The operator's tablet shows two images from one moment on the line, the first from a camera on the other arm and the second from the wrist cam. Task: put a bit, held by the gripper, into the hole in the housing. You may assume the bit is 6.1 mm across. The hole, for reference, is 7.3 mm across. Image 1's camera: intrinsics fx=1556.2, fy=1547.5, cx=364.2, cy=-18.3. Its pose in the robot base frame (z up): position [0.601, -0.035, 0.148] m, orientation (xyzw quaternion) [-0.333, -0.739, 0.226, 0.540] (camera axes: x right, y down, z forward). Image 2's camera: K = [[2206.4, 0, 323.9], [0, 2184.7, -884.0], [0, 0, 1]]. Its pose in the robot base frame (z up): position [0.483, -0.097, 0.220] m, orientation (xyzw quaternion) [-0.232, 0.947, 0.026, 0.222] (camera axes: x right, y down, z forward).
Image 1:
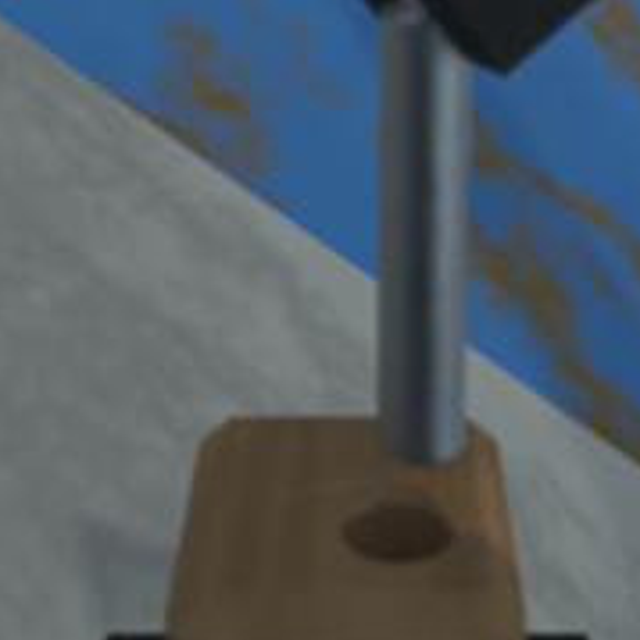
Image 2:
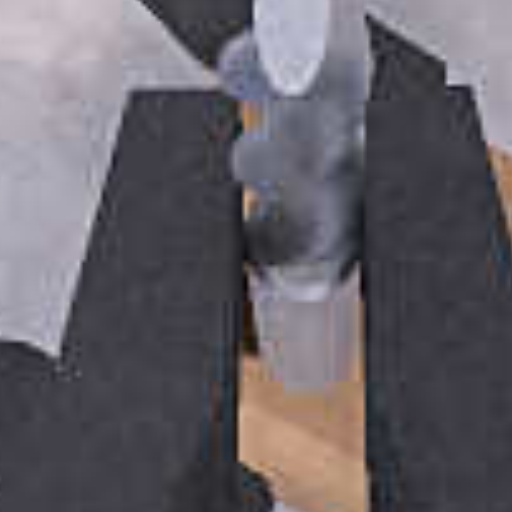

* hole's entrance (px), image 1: (397, 530)
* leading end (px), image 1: (421, 448)
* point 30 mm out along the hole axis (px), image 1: (399, 104)
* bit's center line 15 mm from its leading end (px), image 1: (423, 246)
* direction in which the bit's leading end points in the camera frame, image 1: [0.00, 0.98, 0.21]
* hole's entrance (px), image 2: (263, 292)
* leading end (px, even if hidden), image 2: (308, 340)
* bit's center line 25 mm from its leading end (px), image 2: (304, 259)
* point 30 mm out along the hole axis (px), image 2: (249, 185)
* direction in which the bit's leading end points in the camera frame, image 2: [0.00, 0.61, 0.79]
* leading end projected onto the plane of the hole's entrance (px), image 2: (308, 351)
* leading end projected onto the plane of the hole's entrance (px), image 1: (420, 497)
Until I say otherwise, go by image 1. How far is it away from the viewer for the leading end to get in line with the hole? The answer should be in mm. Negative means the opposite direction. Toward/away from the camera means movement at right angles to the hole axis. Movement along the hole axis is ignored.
-4
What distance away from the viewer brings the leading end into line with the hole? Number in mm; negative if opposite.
-4
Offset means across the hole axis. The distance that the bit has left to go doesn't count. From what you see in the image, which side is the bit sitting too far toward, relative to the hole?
The right
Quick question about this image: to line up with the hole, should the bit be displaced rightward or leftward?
It should be displaced leftward.
